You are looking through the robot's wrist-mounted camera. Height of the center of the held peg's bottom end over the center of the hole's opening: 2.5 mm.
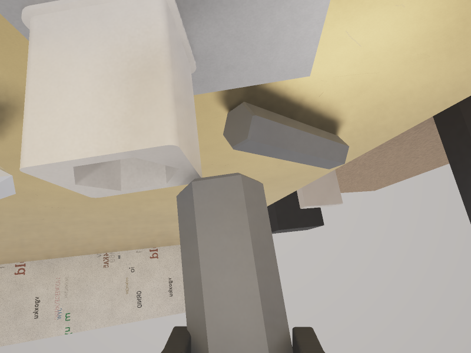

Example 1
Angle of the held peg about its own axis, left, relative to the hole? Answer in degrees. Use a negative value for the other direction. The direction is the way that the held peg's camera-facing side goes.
-3
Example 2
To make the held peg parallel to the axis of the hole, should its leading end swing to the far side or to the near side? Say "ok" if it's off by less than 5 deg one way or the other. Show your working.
Leading end at [219, 186]
30 mm back along its center line: [231, 283]
If it were straight, that would be at [231, 283]
The difference has a component of 0.7 px to the near side
At about 0.52 px/mm, that's 0.7 / 0.52 = 1.3 mm
Its tail end leans asin(1.3 / 30) = 2° that way, so its leading end points to the far side
Final answer: ok
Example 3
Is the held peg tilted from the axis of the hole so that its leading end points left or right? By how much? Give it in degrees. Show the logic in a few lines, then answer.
Leading end at [219, 186]
30 mm back along its center line: [231, 283]
If it were straight, that would be at [231, 283]
The difference has a component of 0.1 px right
At about 3.36 px/mm, that's 0.1 / 3.36 = 0.0 mm
Its tail end leans asin(0.0 / 30) = 0° that way
Final answer: 0 deg
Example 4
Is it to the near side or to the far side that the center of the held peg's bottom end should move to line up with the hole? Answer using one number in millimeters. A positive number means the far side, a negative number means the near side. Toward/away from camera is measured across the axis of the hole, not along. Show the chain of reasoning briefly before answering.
Leading end at [219, 186], hole at [126, 176]
Gap along the axis ≈ 2.5 mm
Pushed straight in, it lands at [218, 179]
Its miss has a component of 9.6 px to the far side
Scale that way ≈ 0.97 px/mm
Offset = 9.6 / 0.97 = 9.9 mm
Final answer: -9.9
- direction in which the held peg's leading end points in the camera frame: [-0.14, -0.94, 0.32]
